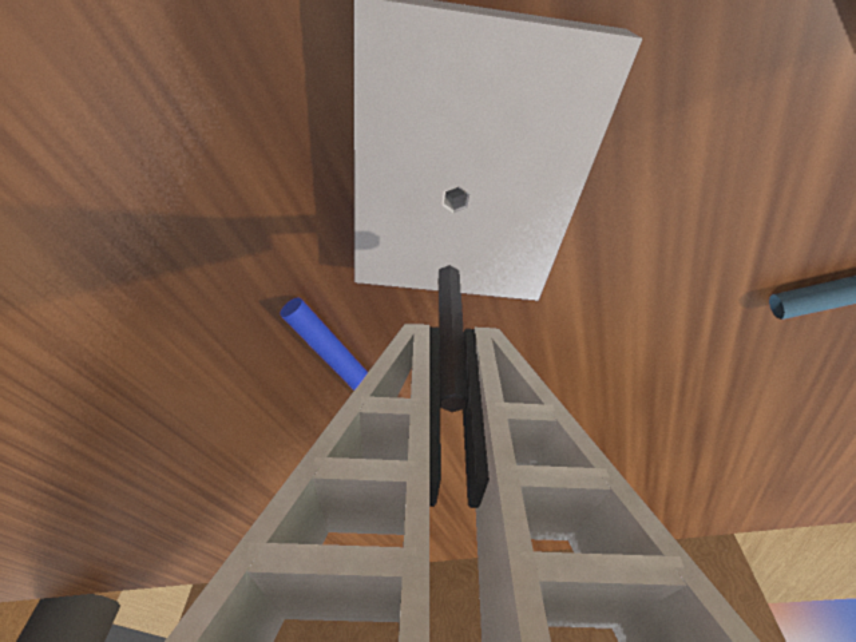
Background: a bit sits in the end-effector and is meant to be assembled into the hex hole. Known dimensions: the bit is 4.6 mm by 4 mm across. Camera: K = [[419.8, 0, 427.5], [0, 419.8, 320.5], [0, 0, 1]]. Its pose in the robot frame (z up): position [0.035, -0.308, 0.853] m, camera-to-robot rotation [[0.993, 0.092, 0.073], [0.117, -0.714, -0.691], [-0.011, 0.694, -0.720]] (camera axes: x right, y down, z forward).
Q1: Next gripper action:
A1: Twist the bit 3° clockwise, as seen from its tail end. Shift the bit 2 mm right and 9 mm closer to the camera. Then slide it straight in.
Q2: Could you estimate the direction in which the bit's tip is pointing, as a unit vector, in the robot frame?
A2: [0.00, 0.00, -1.00]
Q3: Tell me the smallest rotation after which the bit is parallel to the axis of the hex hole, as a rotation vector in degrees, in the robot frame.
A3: [0, 0, 0]
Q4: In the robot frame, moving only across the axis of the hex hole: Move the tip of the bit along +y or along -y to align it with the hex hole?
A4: +y
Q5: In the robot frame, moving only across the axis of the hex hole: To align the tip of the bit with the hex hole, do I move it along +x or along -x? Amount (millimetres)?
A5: 0 mm
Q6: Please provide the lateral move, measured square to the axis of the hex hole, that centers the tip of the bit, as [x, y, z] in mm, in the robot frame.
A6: [0.4, 8.9, 0.0]
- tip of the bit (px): [448, 273]
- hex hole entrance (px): [455, 199]
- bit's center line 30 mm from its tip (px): [453, 404]
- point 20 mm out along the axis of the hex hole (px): [460, 259]
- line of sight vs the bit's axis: 38°
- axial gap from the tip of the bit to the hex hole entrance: 12 mm
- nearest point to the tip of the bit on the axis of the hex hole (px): [458, 234]
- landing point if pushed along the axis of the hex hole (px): [447, 237]
